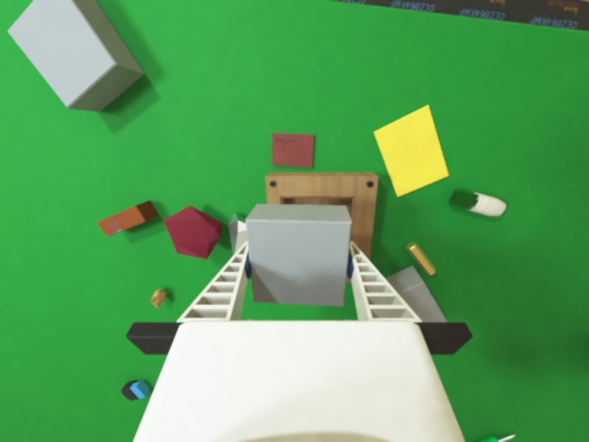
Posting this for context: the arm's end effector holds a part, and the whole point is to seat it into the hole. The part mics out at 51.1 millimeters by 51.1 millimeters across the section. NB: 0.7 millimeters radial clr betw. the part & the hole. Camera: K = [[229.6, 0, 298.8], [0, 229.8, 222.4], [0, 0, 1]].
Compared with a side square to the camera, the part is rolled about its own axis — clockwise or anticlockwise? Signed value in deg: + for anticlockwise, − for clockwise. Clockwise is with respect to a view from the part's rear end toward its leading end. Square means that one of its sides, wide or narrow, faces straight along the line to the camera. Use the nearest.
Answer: +7
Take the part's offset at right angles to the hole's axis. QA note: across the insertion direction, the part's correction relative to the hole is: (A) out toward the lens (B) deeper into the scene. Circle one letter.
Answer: B
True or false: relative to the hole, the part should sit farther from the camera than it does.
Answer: True
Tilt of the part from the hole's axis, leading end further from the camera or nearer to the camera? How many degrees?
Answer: nearer, 2°
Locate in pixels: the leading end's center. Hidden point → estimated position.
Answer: [301, 243]
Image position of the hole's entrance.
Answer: [316, 231]
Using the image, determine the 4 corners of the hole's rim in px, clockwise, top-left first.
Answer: [282, 198], [352, 199], [348, 261], [284, 259]
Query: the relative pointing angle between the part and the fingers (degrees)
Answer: 18°
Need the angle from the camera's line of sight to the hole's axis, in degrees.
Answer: 23°
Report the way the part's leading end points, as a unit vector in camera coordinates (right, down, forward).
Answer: [0.07, -0.39, 0.92]
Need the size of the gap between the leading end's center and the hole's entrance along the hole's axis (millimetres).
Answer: 39 mm
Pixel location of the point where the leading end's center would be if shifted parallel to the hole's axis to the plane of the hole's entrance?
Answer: [305, 221]
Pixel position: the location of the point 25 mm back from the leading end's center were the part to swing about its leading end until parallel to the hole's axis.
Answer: [296, 264]
